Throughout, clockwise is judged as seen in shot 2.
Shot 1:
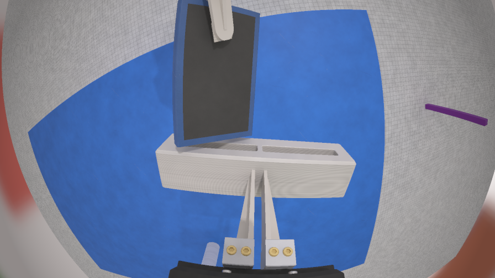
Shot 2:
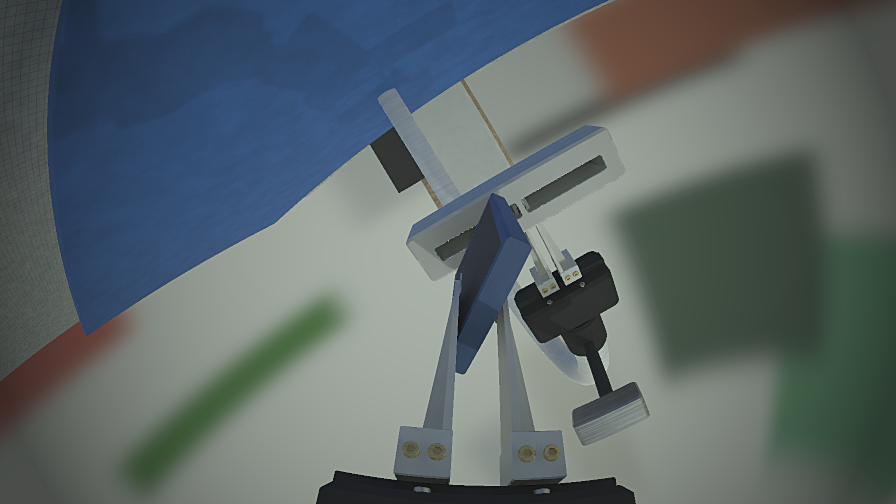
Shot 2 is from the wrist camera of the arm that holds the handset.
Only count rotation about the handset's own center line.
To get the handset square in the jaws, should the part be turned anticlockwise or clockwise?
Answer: anticlockwise
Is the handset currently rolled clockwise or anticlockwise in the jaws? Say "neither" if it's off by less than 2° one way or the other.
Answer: clockwise
